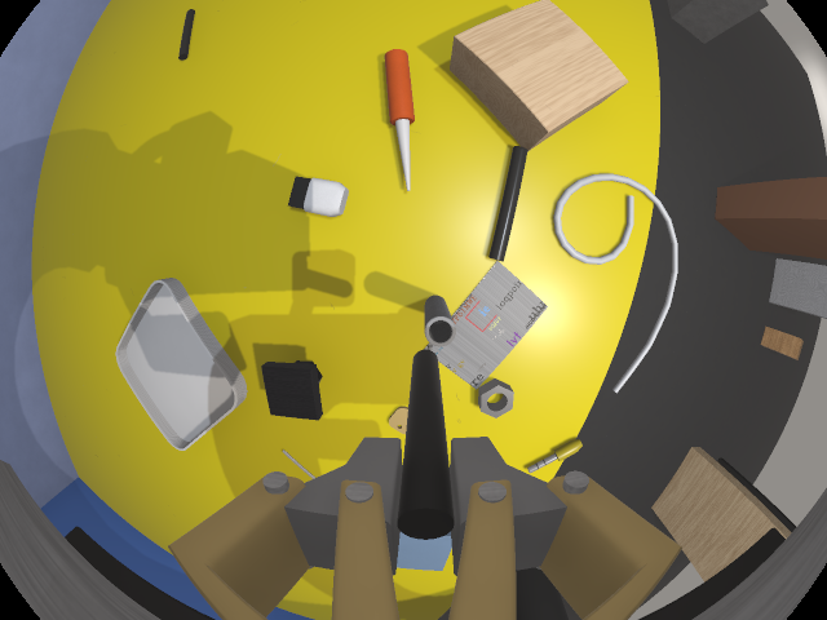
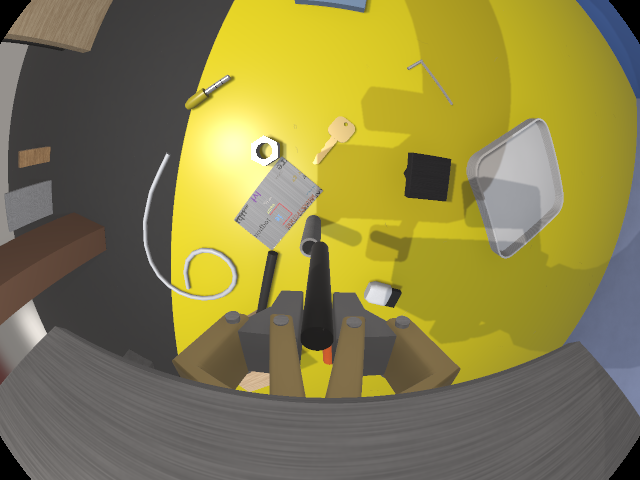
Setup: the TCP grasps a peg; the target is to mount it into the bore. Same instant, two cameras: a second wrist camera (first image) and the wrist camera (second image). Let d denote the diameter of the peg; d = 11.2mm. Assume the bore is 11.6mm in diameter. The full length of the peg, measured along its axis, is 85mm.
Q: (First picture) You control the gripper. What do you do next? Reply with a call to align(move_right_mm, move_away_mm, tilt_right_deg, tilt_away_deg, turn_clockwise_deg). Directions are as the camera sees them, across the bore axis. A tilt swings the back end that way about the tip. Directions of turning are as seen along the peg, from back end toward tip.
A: align(8.1, -7.1, 0, -2, 0)
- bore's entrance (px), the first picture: [440, 331]
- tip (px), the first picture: [425, 361]
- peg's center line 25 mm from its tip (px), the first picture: [425, 387]
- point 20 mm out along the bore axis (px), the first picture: [442, 344]
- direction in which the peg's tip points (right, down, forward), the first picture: [0.03, -0.23, 0.97]
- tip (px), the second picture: [320, 249]
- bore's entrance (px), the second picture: [310, 248]
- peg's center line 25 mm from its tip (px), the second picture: [319, 265]
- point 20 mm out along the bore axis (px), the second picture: [308, 259]
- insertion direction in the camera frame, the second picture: [0.01, -0.34, 0.94]
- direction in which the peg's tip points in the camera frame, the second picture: [0.01, -0.32, 0.95]
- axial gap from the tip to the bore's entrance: 0.020 m
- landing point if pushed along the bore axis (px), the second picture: [320, 238]
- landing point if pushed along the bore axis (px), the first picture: [425, 346]
